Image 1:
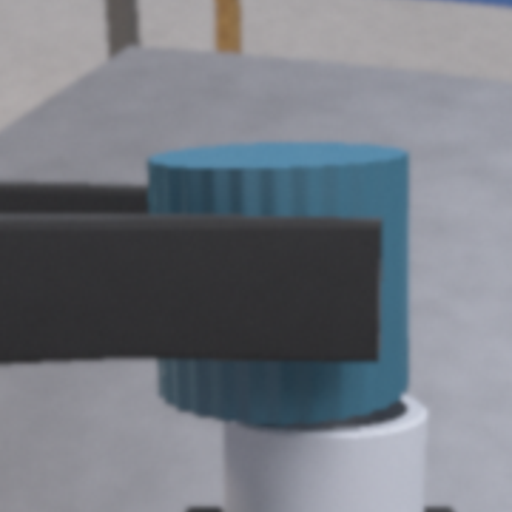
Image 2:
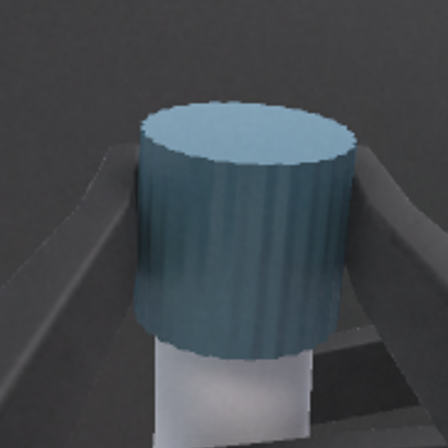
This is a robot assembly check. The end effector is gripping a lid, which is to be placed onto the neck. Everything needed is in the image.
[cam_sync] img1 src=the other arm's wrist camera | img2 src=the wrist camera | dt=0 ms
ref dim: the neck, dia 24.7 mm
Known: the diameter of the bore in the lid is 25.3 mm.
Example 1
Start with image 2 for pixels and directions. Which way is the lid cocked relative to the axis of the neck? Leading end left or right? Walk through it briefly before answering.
Leading end at (235, 312)
20 mm back along its center line: (245, 185)
If it were straight, that would be at (238, 184)
The difference has a component of 6.6 px right
At about 7.02 px/mm, that's 6.6 / 7.02 = 0.9 mm
Its rear end leans asin(0.9 / 20) = 3° that way, so its leading end points left
So: Left
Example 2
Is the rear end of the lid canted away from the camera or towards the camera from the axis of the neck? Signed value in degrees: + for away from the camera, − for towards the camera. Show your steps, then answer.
Leading end at (235, 312)
20 mm back along its center line: (245, 185)
If it were straight, that would be at (238, 184)
The difference has a component of 0.9 px towards the camera
At about 2.18 px/mm, that's 0.9 / 2.18 = 0.4 mm
Its rear end leans asin(0.4 / 20) = 1° that way, so its leading end points away from the camera
So: -1
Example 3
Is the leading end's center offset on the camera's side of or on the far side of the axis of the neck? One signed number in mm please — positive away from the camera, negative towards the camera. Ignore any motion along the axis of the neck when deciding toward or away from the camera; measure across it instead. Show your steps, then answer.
Image 2: leading end at (235, 312), neck at (234, 312)
Image 1: leading end at (283, 386), neck at (324, 406)
Let g be the gap along the axis, d the offset away from image 2's camera, and s the offset to the right in image 2
s ≈ 0.1 mm
In image 2 it looks 0.0 mm out along the axis: 0.91 g + 0.42 d = 0.0
In image 1 it looks -5.0 mm across the axis (right is positive): 0.99 d - 0.12 s = -5.0
Solving: g = 2.3 mm, d = -5.0 mm
So: -5.0
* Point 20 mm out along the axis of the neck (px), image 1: (326, 242)
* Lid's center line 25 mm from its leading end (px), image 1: (278, 180)
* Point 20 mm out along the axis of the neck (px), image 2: (237, 189)
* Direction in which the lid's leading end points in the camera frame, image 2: [-0.05, 0.95, 0.32]
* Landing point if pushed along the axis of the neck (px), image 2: (235, 326)
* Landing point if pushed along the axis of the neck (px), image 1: (283, 404)
